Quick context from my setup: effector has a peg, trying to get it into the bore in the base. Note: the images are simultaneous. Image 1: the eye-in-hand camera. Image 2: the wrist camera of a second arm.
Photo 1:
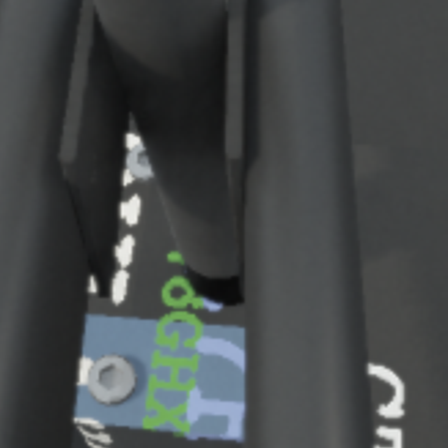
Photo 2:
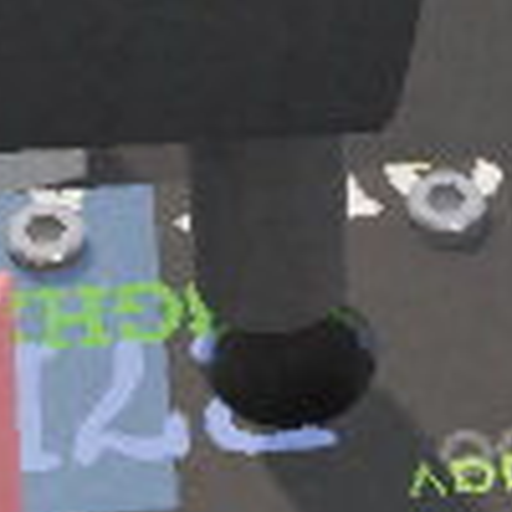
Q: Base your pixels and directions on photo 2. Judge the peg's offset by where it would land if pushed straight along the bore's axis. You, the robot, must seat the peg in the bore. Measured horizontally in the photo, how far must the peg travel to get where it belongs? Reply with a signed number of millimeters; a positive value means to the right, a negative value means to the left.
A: +1.4 mm

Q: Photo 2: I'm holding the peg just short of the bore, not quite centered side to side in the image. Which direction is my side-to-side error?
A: Leftward.

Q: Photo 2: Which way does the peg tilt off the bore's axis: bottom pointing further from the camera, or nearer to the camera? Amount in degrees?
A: Nearer, 2 degrees
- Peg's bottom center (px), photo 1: [221, 235]
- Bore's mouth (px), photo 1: [231, 258]
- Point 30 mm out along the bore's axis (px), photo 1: [214, 149]
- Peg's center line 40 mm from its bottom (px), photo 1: [177, 63]
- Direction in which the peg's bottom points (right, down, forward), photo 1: [0.12, 0.58, 0.81]
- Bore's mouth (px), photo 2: [290, 358]
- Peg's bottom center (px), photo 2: [271, 274]
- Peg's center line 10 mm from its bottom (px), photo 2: [267, 185]
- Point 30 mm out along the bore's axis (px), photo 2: [287, 104]
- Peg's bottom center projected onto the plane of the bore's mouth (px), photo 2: [272, 354]
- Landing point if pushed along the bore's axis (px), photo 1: [226, 267]

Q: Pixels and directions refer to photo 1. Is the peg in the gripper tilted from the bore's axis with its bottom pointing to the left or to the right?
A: Right

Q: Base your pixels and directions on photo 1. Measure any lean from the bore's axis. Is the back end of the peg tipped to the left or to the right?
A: left
